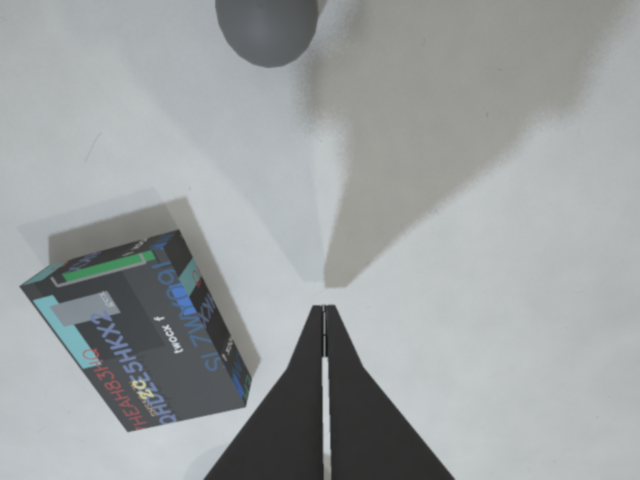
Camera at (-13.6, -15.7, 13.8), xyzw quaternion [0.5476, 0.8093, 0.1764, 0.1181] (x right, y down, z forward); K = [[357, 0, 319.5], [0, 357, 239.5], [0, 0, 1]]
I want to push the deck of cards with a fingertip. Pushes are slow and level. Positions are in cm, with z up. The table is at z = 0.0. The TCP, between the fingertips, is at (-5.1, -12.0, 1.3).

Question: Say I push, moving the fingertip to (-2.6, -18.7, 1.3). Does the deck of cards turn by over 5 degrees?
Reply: Yes

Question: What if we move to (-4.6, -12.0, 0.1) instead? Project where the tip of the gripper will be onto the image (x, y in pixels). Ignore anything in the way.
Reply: (319, 306)

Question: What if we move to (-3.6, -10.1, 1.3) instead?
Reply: (350, 353)
